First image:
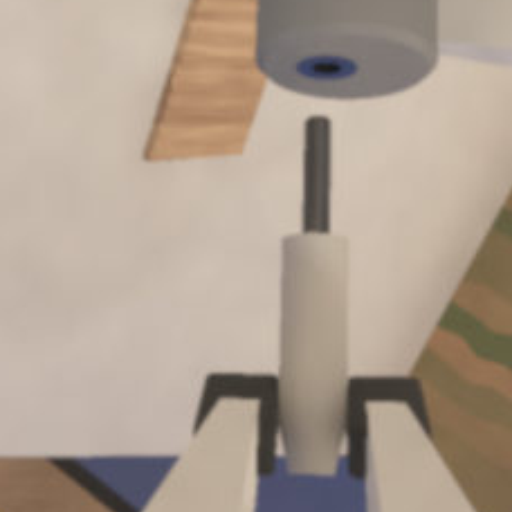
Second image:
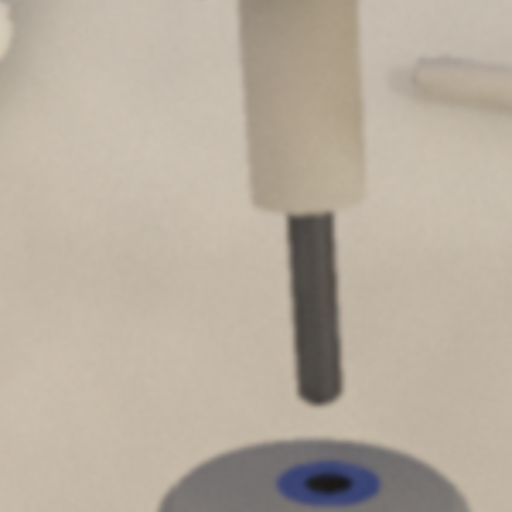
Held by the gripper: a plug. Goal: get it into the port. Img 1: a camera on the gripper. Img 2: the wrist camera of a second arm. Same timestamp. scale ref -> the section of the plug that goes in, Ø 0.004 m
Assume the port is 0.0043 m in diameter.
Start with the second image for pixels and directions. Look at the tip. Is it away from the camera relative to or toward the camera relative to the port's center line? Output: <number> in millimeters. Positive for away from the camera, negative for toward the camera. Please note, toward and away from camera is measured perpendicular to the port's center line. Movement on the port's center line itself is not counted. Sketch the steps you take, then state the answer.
The second image: tip at [320, 399], port at [328, 483]
The first image: tip at [318, 118], port at [326, 67]
Let g be the gap along the axis, d the offset away from the second image's camera, and s the offset to the right in the second image
s ≈ -0.7 mm
In the second image it looks 7.3 mm out along the axis: 0.9 g + 0.44 d = 7.3
In the first image it looks -1.1 mm across the axis (right is positive): -0.97 d - 0.25 s = -1.1
Solving: g = 7.5 mm, d = 1.3 mm
Answer: 1.3
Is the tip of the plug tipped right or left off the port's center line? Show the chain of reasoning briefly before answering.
Tip at [320, 399]
30 mm back along its center line: [300, 53]
If it were straight, that would be at [321, 53]
The difference has a component of 20.6 px left
At about 12.51 px/mm, that's 20.6 / 12.51 = 1.6 mm
Its tail end leans asin(1.6 / 30) = 3° that way, so its tip points right
Answer: right
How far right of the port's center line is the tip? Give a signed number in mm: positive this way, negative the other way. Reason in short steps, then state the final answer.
Tip at [320, 399], port at [328, 483]
Gap along the axis ≈ 7.4 mm
Pushed straight in, it lands at [320, 477]
Its miss has a component of 8.3 px left
Scale that way ≈ 11.44 px/mm
Offset = 8.3 / 11.44 = 0.7 mm
Answer: -0.7
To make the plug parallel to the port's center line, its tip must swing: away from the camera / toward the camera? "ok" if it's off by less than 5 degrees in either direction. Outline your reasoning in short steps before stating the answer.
If it were straight, the plug would be seen about 67° from end-on
It's seen about 68° from end-on
Its tail end leans 68 - 67 = 1° away from the camera, so its tip points toward the camera
Answer: ok
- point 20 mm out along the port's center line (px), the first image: [324, 199]
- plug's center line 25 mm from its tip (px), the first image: [314, 288]
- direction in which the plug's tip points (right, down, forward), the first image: [0.03, -0.98, 0.19]
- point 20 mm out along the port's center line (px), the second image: [329, 266]
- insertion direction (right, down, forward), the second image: [0.00, 0.93, 0.38]
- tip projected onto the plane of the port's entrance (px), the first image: [318, 70]
